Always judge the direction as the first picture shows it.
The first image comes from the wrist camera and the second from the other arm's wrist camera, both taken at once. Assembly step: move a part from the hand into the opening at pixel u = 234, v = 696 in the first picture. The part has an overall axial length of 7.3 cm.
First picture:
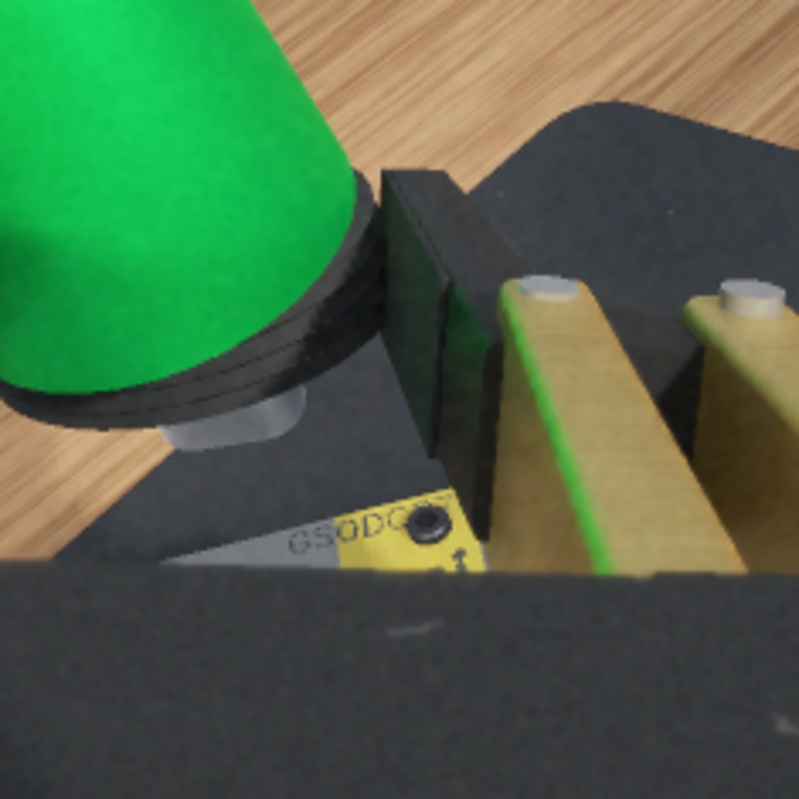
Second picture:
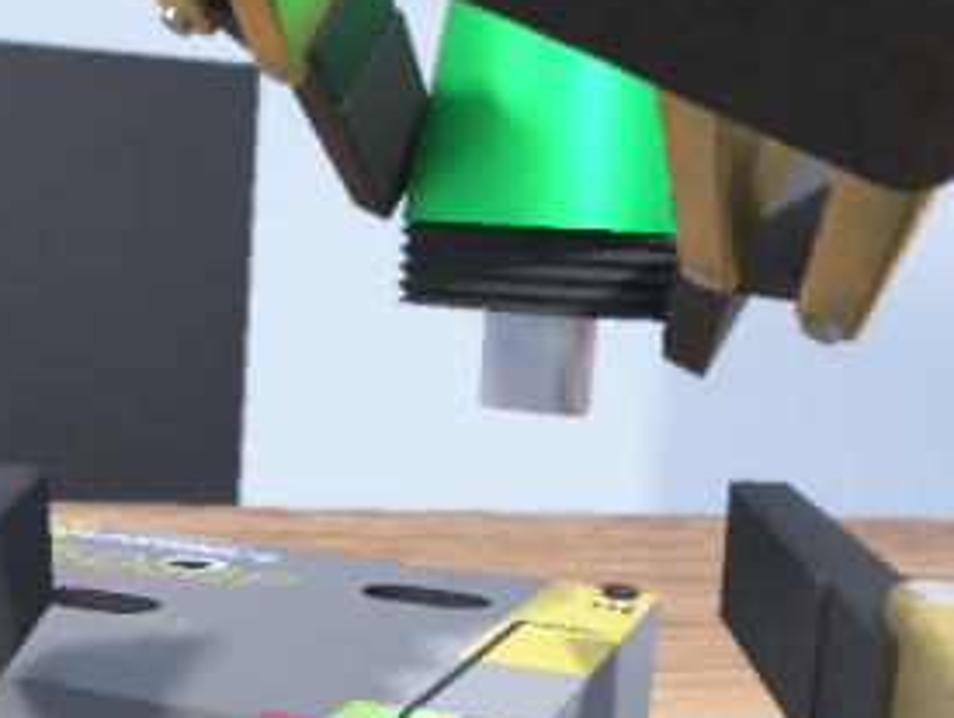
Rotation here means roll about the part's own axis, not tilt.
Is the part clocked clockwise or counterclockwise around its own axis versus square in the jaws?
Clockwise
